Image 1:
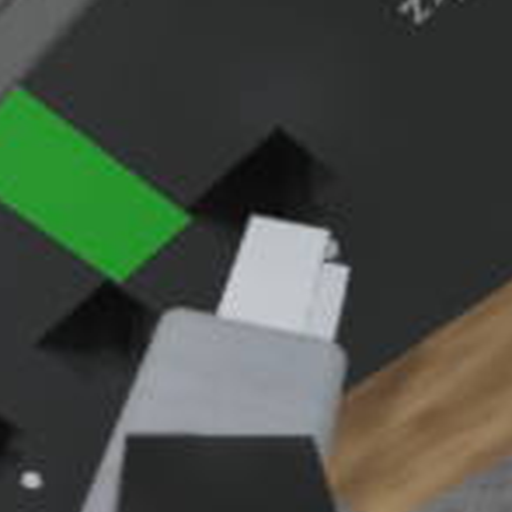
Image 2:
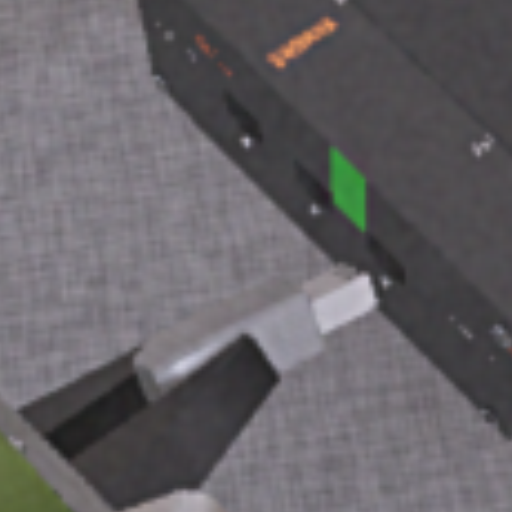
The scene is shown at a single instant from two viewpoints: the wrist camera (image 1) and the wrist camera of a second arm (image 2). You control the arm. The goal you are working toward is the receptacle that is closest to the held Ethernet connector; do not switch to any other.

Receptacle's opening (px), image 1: [259, 194]
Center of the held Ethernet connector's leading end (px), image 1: [284, 274]
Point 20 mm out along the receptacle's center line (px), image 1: [253, 348]
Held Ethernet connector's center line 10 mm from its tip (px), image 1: [260, 351]
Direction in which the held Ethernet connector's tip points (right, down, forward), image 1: [0.22, -0.70, 0.68]
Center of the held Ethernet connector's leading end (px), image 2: [359, 283]
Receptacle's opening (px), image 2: [385, 259]
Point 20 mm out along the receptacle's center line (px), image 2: [313, 314]
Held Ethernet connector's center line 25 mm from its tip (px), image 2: [259, 332]
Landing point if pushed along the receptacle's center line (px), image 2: [381, 266]
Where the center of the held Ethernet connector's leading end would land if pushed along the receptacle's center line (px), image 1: [284, 230]
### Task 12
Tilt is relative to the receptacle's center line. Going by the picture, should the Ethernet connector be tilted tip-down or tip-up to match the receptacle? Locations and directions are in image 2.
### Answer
tip-up
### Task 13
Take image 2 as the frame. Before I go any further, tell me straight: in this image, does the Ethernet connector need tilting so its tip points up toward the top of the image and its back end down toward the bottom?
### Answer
Yes
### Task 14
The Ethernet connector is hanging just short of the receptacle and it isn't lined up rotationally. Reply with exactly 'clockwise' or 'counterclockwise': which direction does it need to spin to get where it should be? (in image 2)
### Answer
clockwise
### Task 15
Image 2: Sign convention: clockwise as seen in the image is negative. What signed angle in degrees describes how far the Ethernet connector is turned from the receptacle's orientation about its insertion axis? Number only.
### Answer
39
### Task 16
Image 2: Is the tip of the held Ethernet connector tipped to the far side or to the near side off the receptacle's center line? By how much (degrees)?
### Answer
4° to the far side
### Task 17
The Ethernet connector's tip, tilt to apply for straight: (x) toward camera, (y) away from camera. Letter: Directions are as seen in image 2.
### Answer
x
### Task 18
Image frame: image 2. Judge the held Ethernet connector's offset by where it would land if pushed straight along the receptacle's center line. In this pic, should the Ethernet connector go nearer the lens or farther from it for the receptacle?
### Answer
Nearer
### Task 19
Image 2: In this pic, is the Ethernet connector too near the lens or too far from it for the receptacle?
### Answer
Too far
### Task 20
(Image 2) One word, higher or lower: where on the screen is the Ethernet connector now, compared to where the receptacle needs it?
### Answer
lower
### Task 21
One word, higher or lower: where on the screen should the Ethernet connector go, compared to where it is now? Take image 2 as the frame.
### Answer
higher
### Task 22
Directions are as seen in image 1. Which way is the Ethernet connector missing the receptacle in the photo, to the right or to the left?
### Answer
It's missing it to the right.
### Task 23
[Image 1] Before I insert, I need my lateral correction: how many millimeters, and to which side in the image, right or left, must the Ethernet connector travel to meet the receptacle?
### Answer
2.3 mm, left
